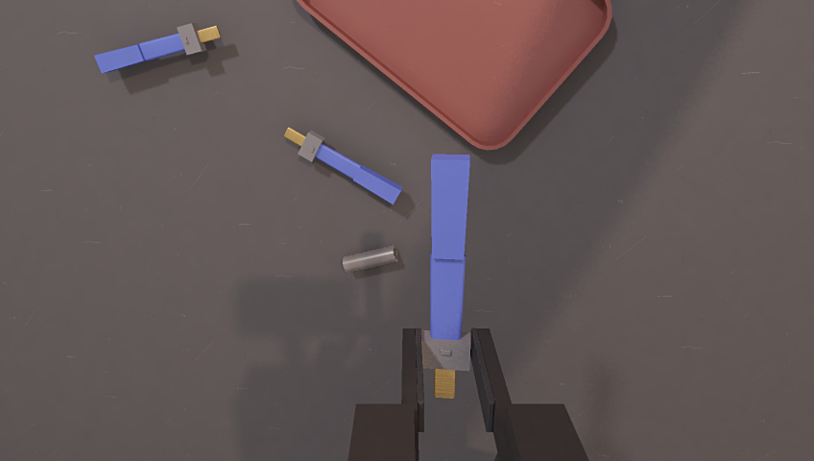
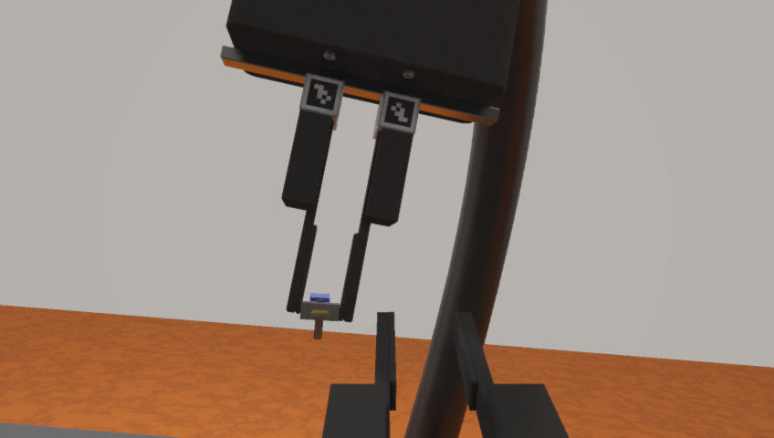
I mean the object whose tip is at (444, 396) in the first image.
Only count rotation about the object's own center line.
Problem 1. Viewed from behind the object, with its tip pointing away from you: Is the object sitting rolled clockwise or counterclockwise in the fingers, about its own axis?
clockwise
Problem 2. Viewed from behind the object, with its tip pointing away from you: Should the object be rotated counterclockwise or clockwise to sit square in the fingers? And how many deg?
counterclockwise, 6°
